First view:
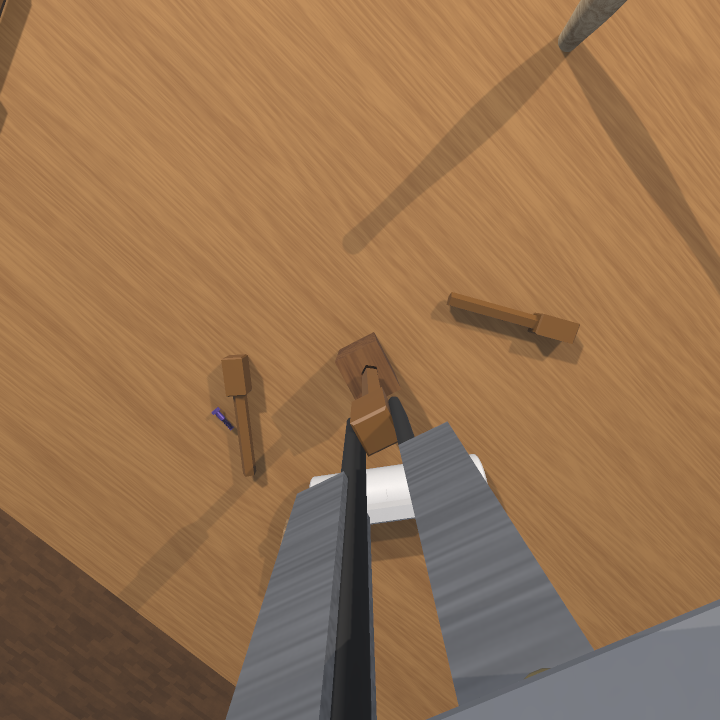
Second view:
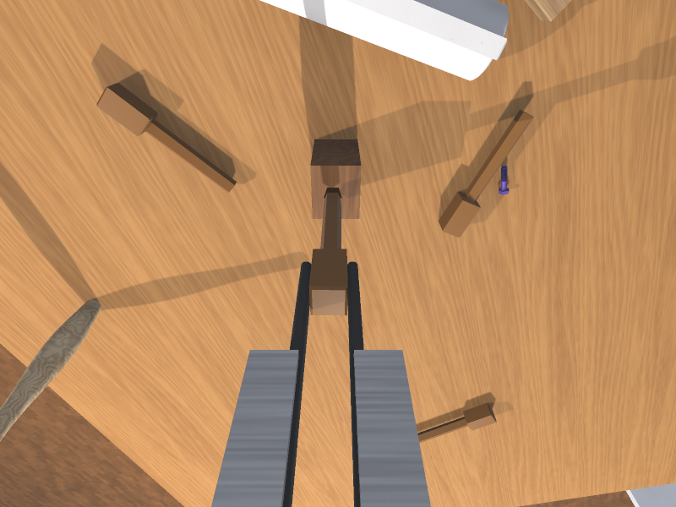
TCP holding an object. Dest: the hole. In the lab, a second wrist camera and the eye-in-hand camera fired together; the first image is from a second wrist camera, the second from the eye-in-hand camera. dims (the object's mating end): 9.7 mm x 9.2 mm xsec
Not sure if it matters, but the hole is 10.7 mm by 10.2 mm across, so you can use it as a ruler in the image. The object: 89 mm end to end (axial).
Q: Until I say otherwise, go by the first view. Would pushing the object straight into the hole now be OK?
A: Yes. It's lined up and straight, so guide it straight in.
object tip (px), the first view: (370, 375)
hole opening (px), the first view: (369, 373)
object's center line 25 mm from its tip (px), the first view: (371, 386)
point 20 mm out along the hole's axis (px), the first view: (370, 381)
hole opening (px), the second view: (332, 194)
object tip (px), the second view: (332, 199)
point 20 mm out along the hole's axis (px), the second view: (332, 210)
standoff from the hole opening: 5.9 mm
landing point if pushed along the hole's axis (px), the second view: (332, 194)
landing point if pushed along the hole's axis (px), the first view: (370, 373)
